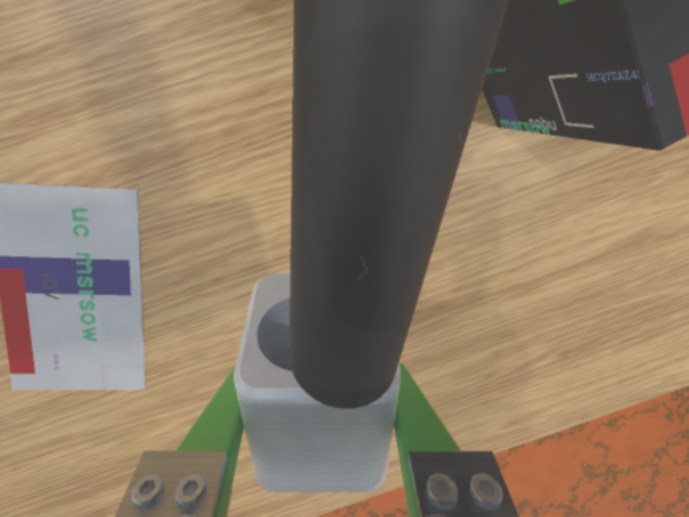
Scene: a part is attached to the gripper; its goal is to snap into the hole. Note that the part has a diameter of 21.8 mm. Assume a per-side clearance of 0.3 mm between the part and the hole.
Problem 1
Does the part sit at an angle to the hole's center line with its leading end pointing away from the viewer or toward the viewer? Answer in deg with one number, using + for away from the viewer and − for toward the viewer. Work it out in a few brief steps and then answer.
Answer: If it were straight, the part would be seen about 37° from end-on
It's seen about 33° from end-on
Its rear end leans 37 - 33 = 4° toward the viewer, so its leading end points away from the viewer
So: 4
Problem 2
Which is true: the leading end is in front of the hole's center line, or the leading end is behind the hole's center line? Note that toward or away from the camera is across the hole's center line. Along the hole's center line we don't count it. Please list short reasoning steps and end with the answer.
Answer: Leading end at (342, 353), hole at (304, 329)
Gap along the axis ≈ 7.0 mm
Pushed straight in, it lands at (342, 375)
Its miss has a component of 46.3 px toward the viewer
Scale that way ≈ 3.82 px/mm
Offset = 46.3 / 3.82 = 12.1 mm
So: in front
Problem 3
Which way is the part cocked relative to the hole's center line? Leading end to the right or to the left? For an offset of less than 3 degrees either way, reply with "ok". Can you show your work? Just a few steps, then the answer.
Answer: Leading end at (342, 353)
50 mm back along its center line: (377, 125)
If it were straight, that would be at (347, 114)
The difference has a component of 27.0 px to the right
At about 7.61 px/mm, that's 27.0 / 7.61 = 3.5 mm
Its rear end leans asin(3.5 / 50) = 4° that way, so its leading end points to the left
So: left
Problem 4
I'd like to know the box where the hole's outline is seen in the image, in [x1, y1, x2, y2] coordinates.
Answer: [256, 295, 350, 371]
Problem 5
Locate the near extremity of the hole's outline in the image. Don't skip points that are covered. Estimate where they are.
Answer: (303, 372)
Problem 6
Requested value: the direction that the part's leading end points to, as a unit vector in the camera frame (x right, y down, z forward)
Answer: [-0.06, 0.82, 0.58]
